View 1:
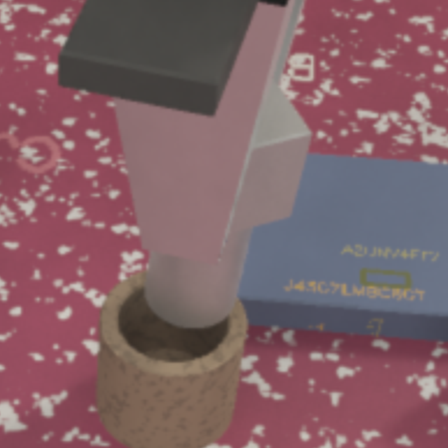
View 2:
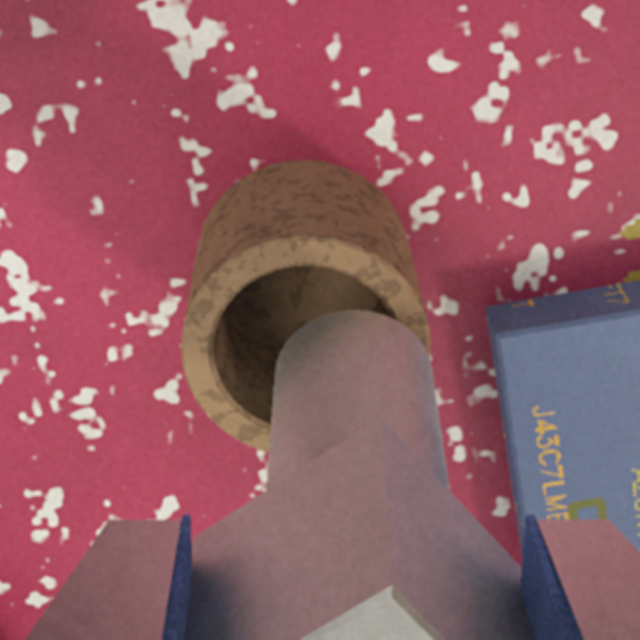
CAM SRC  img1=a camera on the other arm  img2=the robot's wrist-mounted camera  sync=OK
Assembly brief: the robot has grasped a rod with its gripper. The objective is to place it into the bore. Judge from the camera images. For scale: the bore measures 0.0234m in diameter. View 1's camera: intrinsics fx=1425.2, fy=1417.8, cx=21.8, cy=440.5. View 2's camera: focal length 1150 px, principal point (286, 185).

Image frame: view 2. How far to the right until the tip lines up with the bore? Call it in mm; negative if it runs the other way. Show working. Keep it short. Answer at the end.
Tip at (353, 378), bore at (306, 352)
Gap along the axis ≈ 2.8 mm
Pushed straight in, it lands at (352, 366)
Its miss has a component of 45.1 px to the right
Scale that way ≈ 7.94 px/mm
Offset = 45.1 / 7.94 = 5.7 mm
=> -5.7

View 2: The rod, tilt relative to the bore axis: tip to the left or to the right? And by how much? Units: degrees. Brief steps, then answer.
Tip at (353, 378)
30 mm back along its center line: (358, 545)
If it were straight, that would be at (369, 531)
The difference has a component of 11.9 px to the left
At about 10.03 px/mm, that's 11.9 / 10.03 = 1.2 mm
Its back end leans asin(1.2 / 30) = 2° that way, so its tip points to the right
=> Right, 2 deg

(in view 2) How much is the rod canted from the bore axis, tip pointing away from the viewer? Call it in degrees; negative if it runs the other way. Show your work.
If it were straight, the rod would be seen about 30° from end-on
It's seen about 33° from end-on
Its back end leans 33 - 30 = 3° away from the viewer, so its tip points toward the viewer
=> -3

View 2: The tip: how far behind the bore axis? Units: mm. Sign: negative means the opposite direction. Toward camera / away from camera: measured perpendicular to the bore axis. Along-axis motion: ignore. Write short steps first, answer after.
View 2: tip at (353, 378), bore at (306, 352)
View 1: tip at (190, 292), bore at (173, 318)
Let g be the gap along the axis, d the offset away from view 2's camera, and s the offset to the right in view 2
s ≈ 5.7 mm
In view 2 it looks 3.3 mm out along the axis: 0.48 g + 0.88 d - 0.04 s = 3.3
In view 1 it looks 5.9 mm out along the axis: 0.67 g - 0.08 d + 0.73 s = 5.9
Solving: g = 2.9 mm, d = 2.4 mm
=> +2.4

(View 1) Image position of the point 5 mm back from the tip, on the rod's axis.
(193, 277)

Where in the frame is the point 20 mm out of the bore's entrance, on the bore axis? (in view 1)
(179, 252)

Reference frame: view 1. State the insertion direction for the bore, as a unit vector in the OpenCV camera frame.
[0.02, 0.60, 0.80]

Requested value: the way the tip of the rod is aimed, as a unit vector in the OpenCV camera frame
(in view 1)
[-0.03, 0.56, 0.83]

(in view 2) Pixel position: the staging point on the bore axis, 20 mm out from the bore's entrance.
(308, 441)

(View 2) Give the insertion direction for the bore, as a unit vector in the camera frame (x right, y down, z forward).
[0.00, -0.35, 0.94]

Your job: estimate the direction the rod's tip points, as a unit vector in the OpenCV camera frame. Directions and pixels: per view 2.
[0.04, -0.41, 0.91]

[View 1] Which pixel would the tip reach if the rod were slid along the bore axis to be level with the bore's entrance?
(189, 301)
